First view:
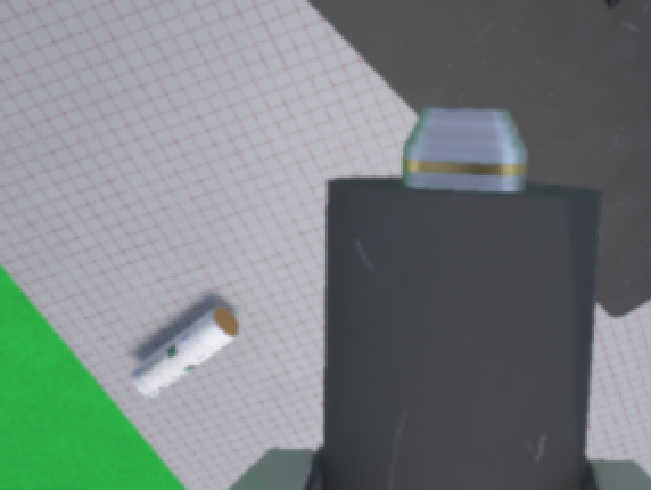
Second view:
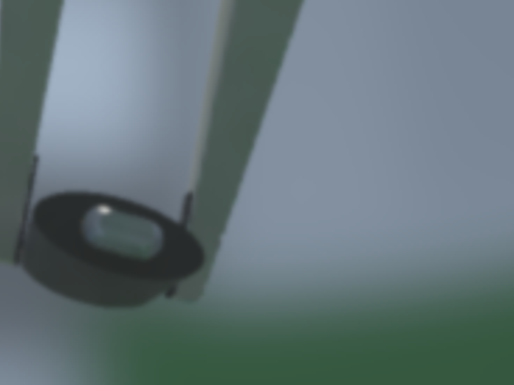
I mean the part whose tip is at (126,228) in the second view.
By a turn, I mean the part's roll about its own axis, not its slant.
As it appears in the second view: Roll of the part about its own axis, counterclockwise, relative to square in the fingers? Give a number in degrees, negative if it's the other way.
-4

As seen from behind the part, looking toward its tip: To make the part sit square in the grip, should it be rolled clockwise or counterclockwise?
clockwise

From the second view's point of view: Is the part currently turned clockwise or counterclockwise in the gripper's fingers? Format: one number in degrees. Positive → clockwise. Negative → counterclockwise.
4

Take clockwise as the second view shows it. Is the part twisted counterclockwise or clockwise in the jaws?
clockwise
